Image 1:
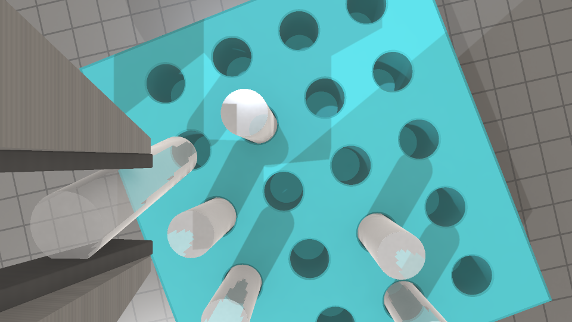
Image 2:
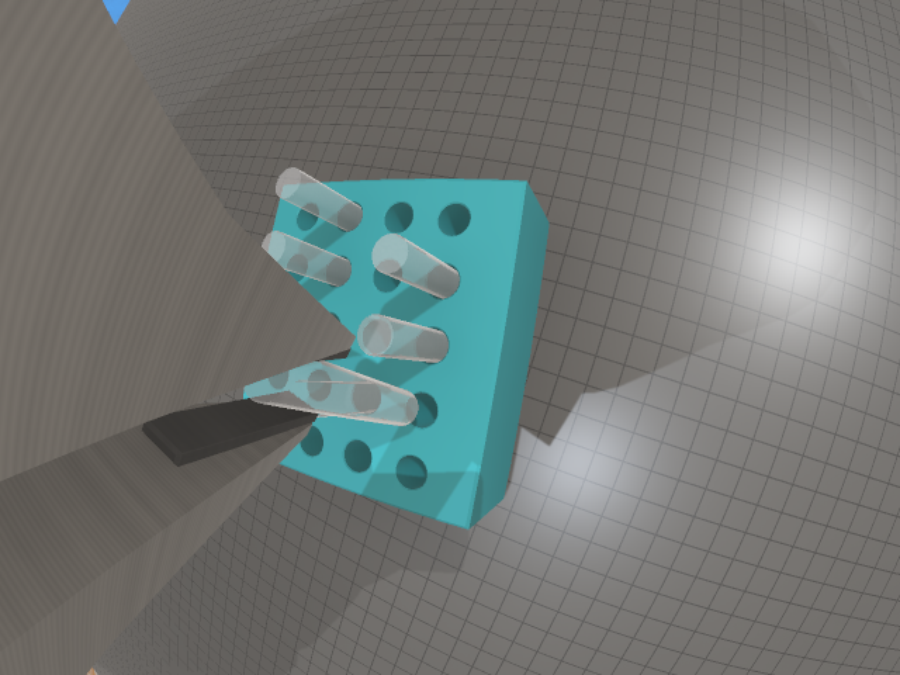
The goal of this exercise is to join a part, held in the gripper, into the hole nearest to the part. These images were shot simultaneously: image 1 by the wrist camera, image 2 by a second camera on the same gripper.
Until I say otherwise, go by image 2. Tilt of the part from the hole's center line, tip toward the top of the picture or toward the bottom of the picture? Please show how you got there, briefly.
Tip at [402, 408]
30 mm back along its center line: [339, 392]
If it were straight, that would be at [324, 415]
The difference has a component of 21.4 px toward the top of the picture
At about 5.69 px/mm, that's 21.4 / 5.69 = 3.8 mm
Its rear end leans asin(3.8 / 30) = 7° that way, so its tip points toward the bottom of the picture
So: down
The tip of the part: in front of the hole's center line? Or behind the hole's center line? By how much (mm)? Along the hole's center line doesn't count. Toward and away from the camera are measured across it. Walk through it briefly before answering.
Image 2: tip at [402, 408], hole at [420, 410]
Image 1: tip at [178, 155], hole at [190, 149]
Let g be the gap along the axis, d the offset away from image 2's camera, and s the offset downward in image 2
s ≈ -1.1 mm
In image 2 it looks 4.1 mm out along the axis: 0.43 g + 0.9 d + 0.01 s = 4.1
In image 1 it looks 2.5 mm out along the axis: 0.21 g - 0.7 d + 0.68 s = 2.5
Solving: g = 11.8 mm, d = -1.1 mm
So: 1.1 mm in front
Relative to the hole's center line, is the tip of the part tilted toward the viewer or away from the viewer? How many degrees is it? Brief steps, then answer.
Tip at [402, 408]
30 mm back along its center line: [339, 392]
If it were straight, that would be at [324, 415]
The difference has a component of 15.8 px toward the viewer
At about 4.53 px/mm, that's 15.8 / 4.53 = 3.5 mm
Its rear end leans asin(3.5 / 30) = 7° that way, so its tip points away from the viewer
So: 7 degrees away
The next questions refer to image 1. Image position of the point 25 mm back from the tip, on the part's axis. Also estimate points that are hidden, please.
[140, 180]
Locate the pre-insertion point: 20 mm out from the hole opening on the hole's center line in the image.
[168, 147]
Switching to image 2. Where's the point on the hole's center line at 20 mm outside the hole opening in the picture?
[381, 415]
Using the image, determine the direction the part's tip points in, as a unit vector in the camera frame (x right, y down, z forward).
[0.27, 0.23, 0.93]
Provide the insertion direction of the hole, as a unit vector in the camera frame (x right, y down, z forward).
[0.37, 0.09, 0.92]
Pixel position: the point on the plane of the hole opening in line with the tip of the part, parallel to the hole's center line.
[423, 405]
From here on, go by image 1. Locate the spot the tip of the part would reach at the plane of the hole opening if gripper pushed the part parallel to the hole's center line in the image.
[190, 156]
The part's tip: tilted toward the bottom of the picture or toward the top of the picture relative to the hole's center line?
up
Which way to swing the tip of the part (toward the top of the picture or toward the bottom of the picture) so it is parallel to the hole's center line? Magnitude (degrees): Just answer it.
10 degrees down
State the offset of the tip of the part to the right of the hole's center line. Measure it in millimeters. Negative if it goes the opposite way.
-0.1
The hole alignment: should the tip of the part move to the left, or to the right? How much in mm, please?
0.1 mm right
